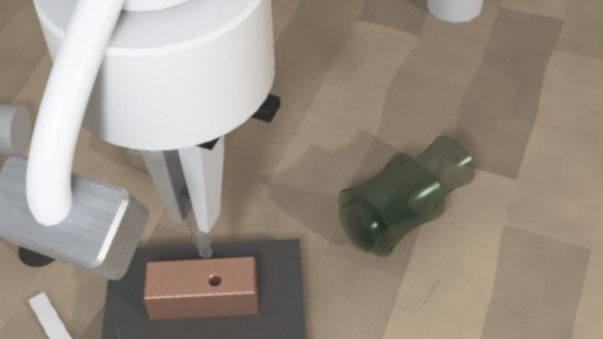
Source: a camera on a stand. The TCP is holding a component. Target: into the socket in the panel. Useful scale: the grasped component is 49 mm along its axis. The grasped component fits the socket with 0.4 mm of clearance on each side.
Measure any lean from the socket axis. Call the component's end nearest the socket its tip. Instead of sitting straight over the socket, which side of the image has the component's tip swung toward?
Right
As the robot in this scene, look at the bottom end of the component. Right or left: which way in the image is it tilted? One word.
right
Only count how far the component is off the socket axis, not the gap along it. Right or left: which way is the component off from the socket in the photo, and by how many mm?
Left, 2.2 mm
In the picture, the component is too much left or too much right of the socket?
Too much left
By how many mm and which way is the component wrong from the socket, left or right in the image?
2.2 mm left
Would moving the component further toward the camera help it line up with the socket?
No
